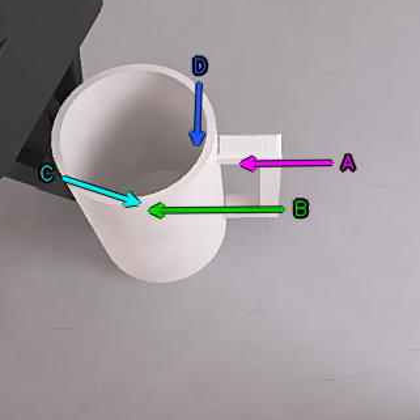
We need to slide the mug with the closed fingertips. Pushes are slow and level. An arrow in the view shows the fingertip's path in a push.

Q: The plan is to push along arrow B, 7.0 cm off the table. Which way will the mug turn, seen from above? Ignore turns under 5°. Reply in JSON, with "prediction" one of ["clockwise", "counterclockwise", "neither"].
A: {"prediction": "clockwise"}
